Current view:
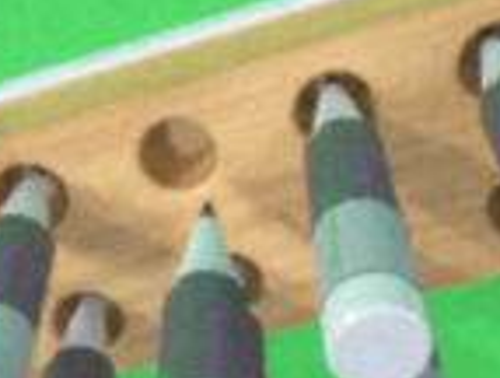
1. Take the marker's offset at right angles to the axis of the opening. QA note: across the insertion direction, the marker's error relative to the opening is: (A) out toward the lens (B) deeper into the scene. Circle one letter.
B
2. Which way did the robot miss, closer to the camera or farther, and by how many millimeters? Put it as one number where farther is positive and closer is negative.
+3.7 mm
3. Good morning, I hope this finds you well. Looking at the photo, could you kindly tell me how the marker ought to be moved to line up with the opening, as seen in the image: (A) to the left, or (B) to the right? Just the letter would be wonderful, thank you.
A
